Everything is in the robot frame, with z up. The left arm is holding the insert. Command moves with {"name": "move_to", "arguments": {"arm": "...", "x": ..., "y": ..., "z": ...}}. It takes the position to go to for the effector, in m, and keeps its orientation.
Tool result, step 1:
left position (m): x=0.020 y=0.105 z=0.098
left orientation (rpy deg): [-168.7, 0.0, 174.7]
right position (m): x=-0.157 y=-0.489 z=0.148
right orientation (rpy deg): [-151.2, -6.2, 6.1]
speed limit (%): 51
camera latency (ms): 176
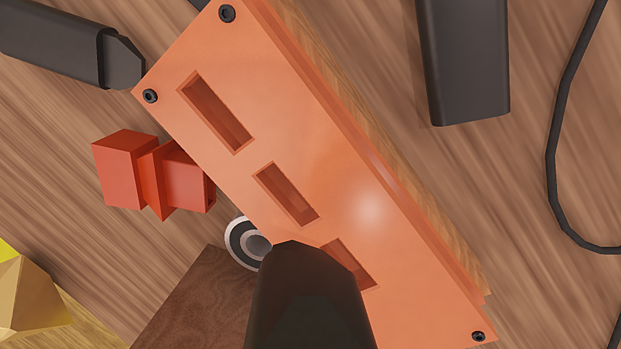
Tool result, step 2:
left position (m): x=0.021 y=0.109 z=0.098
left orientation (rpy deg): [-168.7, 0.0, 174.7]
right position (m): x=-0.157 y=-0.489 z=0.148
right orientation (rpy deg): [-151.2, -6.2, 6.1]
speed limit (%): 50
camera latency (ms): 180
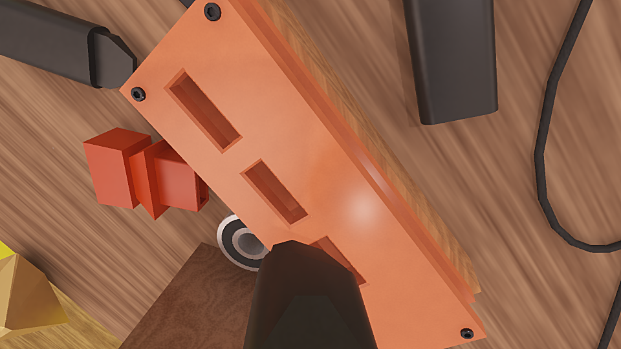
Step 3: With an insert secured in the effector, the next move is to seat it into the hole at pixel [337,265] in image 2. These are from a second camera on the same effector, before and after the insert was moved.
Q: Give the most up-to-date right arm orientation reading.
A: [-151.2, -6.2, 6.1]

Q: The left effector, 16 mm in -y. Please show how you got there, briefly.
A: Now at x=0.021 y=0.109 z=0.098
Move by x=0.000 y=-0.016 z=0.000
x: 0.021 + 0.000 = 0.021
y: 0.109 - 0.016 = 0.093
z: 0.098 + 0.000 = 0.098
Final answer: {"name": "move_to", "arguments": {"arm": "left", "x": 0.021, "y": 0.093, "z": 0.098}}
